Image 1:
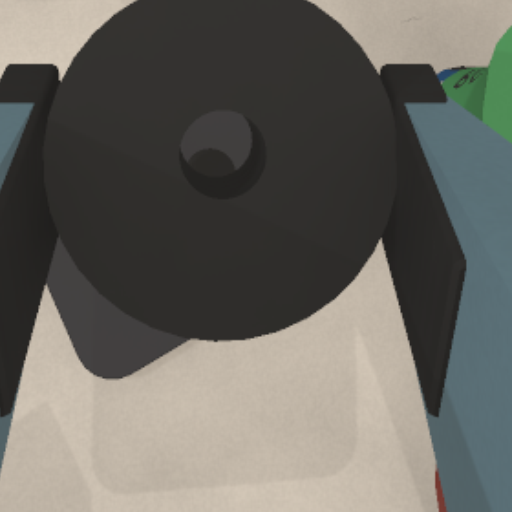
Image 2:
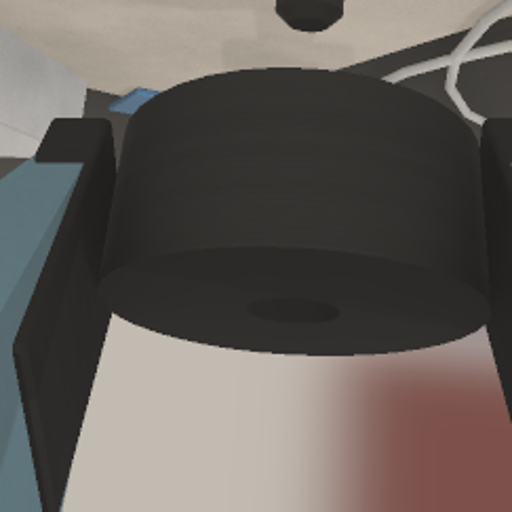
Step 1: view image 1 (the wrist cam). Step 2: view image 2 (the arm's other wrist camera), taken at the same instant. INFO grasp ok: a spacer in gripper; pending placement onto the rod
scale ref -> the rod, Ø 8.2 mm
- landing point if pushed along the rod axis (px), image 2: [309, 34]
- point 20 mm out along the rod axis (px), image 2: [297, 194]
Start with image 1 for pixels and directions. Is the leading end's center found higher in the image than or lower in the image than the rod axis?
higher
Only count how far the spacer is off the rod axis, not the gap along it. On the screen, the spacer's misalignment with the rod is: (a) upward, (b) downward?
(a) upward
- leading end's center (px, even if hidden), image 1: [215, 139]
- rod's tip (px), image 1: [210, 173]
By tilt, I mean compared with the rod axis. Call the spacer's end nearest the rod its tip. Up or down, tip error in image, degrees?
Up 13°
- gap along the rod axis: 14.9 mm
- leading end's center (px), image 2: [301, 154]
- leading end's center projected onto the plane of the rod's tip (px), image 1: [209, 152]
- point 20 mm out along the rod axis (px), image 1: [219, 159]
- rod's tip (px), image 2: [308, 25]
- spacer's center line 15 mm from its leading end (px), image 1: [221, 151]
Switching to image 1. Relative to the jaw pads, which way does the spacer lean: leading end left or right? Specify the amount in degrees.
left, 3°
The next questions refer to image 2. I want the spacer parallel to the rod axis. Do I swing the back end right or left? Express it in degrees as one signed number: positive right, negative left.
-1
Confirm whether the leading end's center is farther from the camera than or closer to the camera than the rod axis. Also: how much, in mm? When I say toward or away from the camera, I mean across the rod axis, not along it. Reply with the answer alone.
farther, 3.2 mm
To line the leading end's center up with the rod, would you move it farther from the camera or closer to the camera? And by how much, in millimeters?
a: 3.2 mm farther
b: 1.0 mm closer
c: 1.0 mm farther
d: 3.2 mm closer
d
